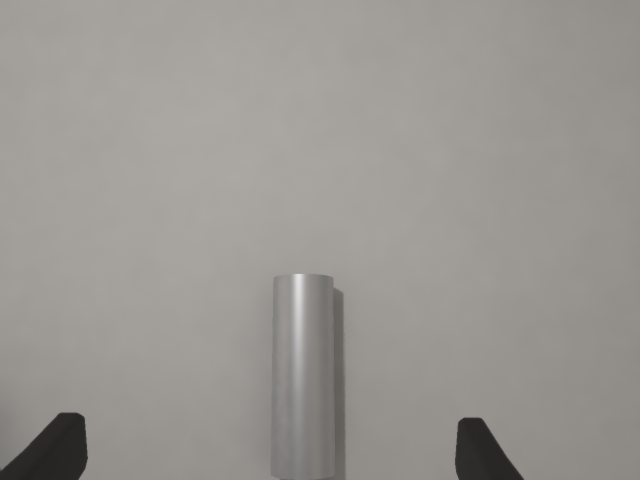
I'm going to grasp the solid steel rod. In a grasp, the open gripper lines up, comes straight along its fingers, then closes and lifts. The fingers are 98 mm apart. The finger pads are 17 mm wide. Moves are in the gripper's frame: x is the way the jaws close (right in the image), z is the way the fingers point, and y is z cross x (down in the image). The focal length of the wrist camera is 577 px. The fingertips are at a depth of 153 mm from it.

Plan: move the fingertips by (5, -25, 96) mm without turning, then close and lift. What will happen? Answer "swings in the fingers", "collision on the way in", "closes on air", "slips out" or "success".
slips out

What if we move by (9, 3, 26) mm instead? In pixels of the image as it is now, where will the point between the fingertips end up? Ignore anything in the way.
(307, 403)

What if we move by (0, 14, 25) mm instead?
(277, 438)

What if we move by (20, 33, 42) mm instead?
(338, 460)

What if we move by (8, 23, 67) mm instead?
(306, 398)

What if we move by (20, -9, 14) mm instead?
(346, 386)

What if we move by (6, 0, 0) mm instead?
(294, 441)
